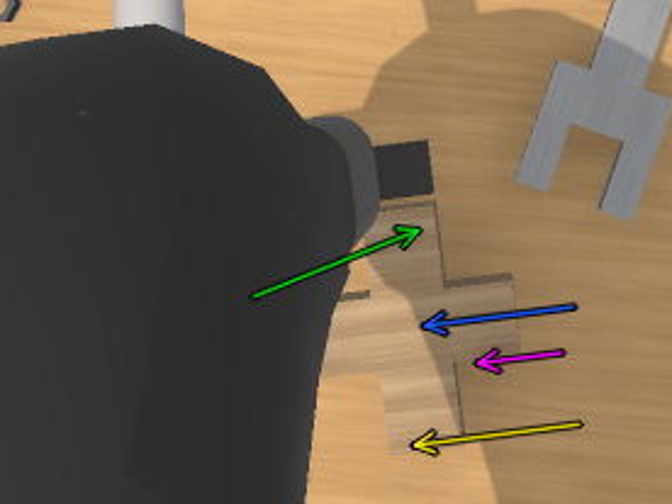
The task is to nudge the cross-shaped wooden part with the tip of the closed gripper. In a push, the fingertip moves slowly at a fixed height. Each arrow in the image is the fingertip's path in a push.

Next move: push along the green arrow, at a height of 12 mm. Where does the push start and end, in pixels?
From (253, 296) to (418, 230)

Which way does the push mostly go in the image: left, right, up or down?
right

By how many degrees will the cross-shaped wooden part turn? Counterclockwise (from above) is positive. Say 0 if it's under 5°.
-32
